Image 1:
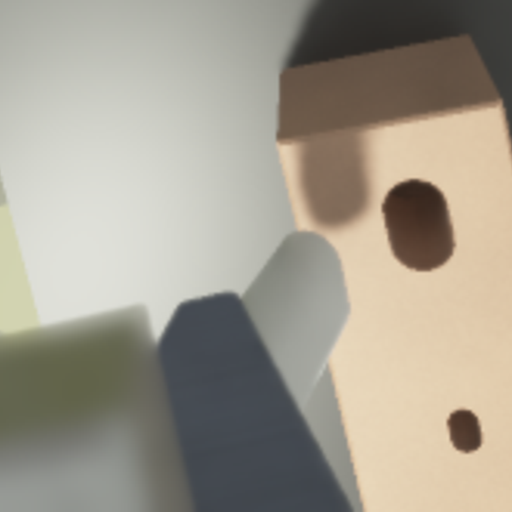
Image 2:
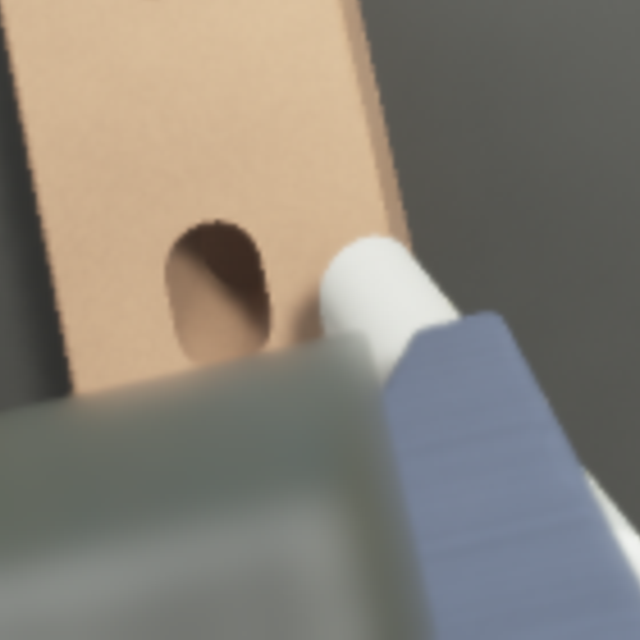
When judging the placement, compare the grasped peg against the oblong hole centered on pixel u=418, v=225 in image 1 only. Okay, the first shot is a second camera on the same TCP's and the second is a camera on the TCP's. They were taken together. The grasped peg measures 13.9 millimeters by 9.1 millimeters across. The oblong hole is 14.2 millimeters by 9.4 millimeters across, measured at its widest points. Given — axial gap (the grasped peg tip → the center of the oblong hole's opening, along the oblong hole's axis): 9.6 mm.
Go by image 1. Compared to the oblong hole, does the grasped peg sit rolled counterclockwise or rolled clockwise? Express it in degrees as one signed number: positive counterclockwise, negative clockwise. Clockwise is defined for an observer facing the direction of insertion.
0
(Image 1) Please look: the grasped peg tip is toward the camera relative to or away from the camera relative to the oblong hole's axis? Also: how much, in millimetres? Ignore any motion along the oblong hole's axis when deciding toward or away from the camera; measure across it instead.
Away, 0.4 mm
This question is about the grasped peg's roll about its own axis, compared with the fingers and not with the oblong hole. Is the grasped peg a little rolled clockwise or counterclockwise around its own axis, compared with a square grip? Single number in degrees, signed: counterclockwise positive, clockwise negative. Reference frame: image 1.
0
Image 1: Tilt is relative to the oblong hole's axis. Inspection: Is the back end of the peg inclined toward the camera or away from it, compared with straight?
The back end is inclined 7° toward the camera.
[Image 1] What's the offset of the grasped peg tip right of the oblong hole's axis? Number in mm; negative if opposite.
-15.0
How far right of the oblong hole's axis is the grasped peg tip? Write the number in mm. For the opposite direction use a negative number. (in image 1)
-15.0
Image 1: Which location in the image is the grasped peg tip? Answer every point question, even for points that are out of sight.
(315, 279)
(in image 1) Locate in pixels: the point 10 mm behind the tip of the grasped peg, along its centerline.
(288, 322)
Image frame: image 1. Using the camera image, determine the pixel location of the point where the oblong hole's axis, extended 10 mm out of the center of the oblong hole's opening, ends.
(428, 270)
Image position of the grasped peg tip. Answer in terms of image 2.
(370, 310)
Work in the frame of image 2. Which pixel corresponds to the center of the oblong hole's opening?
(218, 295)
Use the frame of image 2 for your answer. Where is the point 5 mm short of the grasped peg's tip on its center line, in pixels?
(389, 337)
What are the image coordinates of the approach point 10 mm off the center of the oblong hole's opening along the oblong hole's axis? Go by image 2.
(203, 345)
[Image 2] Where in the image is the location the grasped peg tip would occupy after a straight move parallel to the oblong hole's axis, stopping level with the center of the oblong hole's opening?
(372, 265)
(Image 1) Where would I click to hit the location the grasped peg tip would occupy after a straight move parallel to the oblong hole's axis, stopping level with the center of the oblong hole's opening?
(314, 236)
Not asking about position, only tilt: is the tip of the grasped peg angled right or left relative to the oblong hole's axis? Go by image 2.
Left
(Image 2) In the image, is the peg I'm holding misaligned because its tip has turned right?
No
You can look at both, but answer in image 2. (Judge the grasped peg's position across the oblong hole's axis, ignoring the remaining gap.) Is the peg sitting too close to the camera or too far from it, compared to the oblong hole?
Too close
